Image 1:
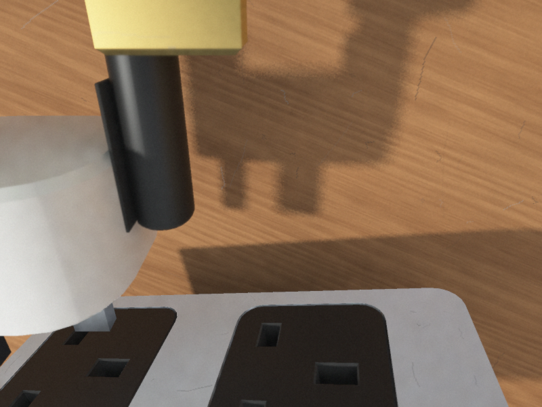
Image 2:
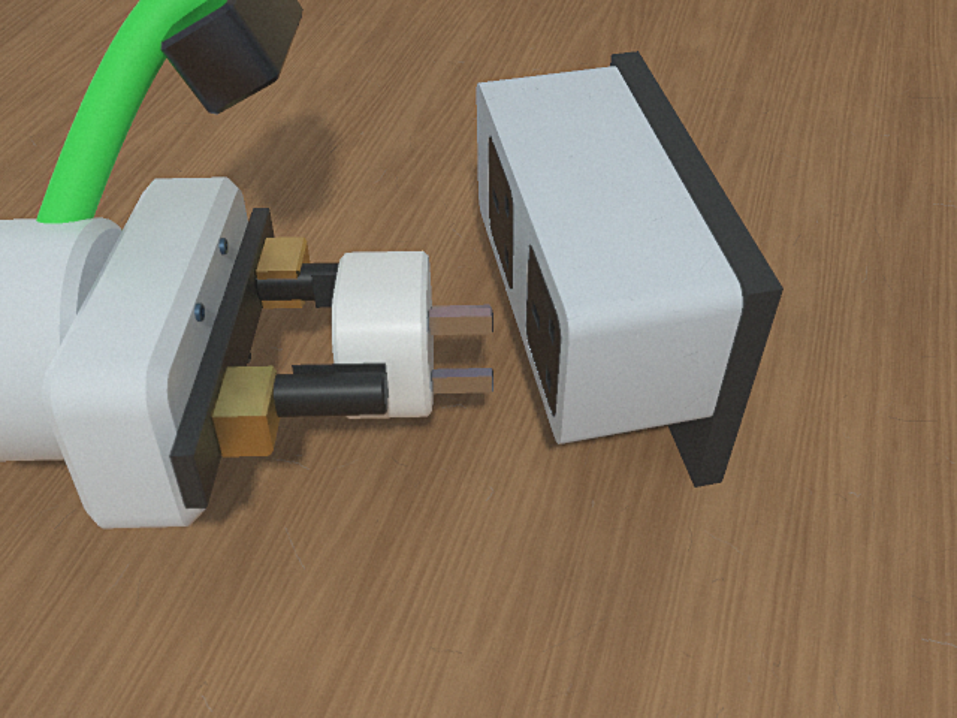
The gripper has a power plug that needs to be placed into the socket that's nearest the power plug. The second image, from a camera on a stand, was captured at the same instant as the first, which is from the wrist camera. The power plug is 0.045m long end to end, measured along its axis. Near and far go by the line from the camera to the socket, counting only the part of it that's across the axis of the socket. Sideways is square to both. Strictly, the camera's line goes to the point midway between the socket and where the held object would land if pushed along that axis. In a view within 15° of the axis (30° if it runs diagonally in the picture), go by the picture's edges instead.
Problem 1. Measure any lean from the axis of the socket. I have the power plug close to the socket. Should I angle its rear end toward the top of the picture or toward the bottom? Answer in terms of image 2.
Bottom
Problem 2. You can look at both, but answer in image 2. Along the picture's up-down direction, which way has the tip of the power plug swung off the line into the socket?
Downward
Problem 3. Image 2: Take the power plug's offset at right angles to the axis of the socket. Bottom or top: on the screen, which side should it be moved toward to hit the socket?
bottom
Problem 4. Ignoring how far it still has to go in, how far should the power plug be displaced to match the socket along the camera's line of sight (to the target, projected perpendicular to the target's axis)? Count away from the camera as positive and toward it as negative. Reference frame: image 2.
-1.2 mm
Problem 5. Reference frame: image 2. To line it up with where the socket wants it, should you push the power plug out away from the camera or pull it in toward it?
Pull in
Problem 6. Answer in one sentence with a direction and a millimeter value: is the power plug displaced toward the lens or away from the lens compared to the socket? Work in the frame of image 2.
It is displaced 1.2 mm away from the lens.
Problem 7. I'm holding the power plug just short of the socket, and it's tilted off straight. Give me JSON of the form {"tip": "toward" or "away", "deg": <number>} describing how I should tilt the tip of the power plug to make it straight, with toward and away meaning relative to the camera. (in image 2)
{"tip": "away", "deg": 7}
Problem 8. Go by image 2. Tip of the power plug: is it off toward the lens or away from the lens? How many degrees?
Toward the lens, 7°
